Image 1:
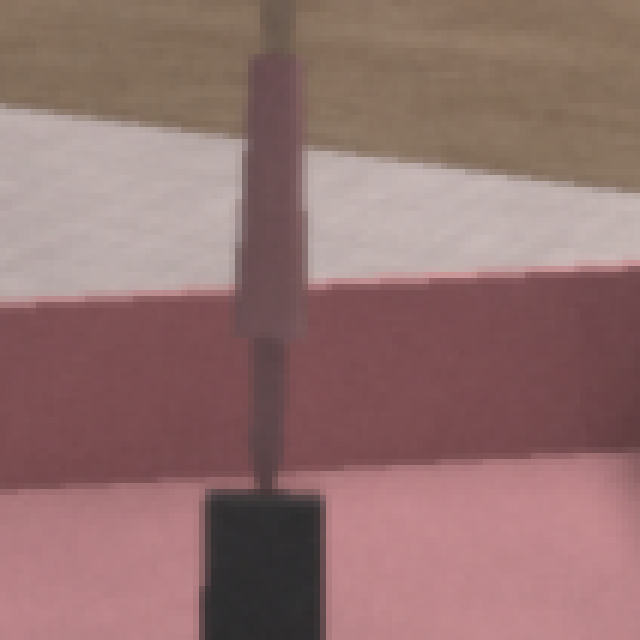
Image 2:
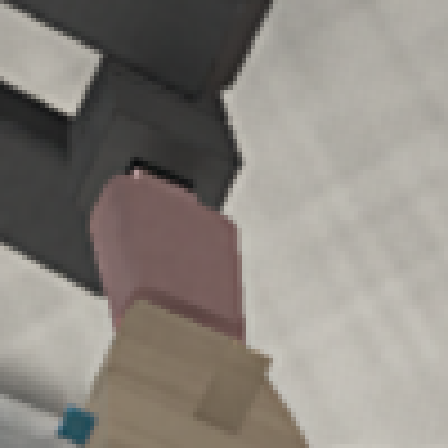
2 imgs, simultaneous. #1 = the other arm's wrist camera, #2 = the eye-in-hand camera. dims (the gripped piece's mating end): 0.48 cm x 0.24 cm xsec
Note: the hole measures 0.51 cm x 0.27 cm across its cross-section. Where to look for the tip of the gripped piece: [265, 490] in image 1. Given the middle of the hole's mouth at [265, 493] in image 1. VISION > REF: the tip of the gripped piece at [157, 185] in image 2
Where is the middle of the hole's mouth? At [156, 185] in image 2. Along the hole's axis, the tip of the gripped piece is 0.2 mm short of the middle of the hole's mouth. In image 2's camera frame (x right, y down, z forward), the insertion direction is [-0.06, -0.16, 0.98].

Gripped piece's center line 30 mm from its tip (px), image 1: [277, 56]
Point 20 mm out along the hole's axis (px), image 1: [271, 199]
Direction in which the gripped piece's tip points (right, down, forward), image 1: [-0.04, 0.97, -0.23]
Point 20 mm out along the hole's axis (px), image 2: [170, 275]
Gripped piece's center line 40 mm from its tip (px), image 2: [191, 407]
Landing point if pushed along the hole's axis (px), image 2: [157, 185]
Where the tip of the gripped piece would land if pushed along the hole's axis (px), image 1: [265, 493]
